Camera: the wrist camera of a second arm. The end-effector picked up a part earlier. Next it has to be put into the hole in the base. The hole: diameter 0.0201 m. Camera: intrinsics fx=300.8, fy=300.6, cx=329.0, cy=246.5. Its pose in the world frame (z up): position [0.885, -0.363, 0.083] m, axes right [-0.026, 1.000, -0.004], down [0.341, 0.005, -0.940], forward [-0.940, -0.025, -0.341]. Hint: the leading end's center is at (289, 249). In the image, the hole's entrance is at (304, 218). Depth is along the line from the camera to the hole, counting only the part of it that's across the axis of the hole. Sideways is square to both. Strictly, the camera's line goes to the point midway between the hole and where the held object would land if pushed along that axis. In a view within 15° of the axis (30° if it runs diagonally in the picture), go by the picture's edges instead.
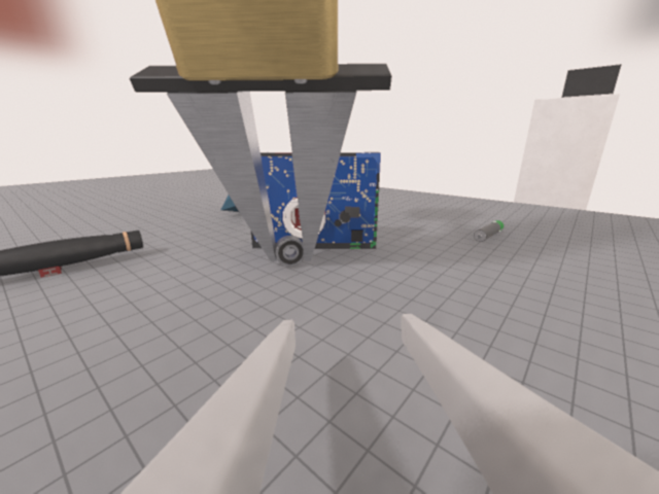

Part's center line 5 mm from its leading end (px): (290, 251)
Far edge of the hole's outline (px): (298, 230)
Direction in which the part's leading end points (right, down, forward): [-0.27, -0.30, 0.91]
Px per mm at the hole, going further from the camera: 1.3

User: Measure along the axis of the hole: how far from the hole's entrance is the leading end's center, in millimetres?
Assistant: Unclear at this size: about 5 to 28 mm. A closer look would settle it.
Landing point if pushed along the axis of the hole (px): (294, 238)

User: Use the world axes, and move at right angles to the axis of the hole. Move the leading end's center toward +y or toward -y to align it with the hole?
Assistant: +y

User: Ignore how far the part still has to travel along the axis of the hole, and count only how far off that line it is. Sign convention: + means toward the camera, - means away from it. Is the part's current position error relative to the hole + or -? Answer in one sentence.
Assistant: The error is -.

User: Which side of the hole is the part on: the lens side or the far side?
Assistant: the far side

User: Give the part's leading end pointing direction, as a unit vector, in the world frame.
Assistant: [-0.96, -0.29, -0.03]

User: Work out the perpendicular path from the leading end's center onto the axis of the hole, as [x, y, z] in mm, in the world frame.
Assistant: [0.0, 8.0, 15.4]

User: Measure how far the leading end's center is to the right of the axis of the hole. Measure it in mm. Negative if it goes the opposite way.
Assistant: -1.0

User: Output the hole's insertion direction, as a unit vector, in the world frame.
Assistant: [-1.00, 0.00, 0.00]

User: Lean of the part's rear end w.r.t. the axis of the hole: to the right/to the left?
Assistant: Right

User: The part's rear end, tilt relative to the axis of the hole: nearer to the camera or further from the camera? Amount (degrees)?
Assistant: Unclear from this view: somewhere between 31 degrees nearer and 4 degrees nearer. A closer look or another angle would help.
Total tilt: 17 degrees
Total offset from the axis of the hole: 17.4 mm
